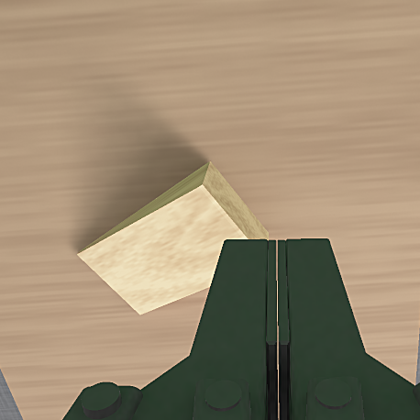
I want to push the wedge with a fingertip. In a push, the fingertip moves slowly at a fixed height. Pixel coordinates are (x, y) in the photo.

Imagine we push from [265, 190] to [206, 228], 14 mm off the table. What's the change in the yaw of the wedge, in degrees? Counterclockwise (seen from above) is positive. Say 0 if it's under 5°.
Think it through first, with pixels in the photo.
In the photo, it goes mostly left.
The center of mass is at [188, 240].
The push's line passes through the center of mass.
Pushing left, through the center of mass, slides it with almost no turn.
Answer: 0
